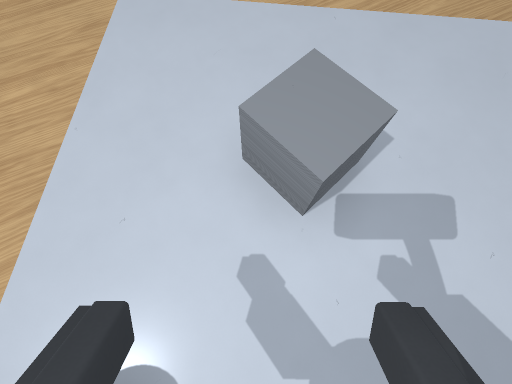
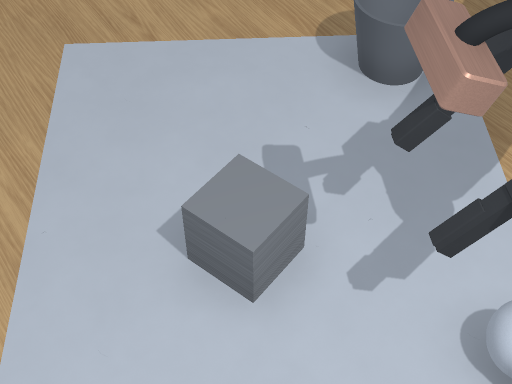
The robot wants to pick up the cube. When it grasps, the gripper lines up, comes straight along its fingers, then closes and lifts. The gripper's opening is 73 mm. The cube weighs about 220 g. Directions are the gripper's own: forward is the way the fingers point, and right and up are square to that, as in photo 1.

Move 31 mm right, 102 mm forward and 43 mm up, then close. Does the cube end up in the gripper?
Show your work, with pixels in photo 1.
Open fingertips: (244, 134) and (366, 135)
Their height above the table: 47 mm
Way in: a finger hits the cube at (379, 128).
Answer: No.
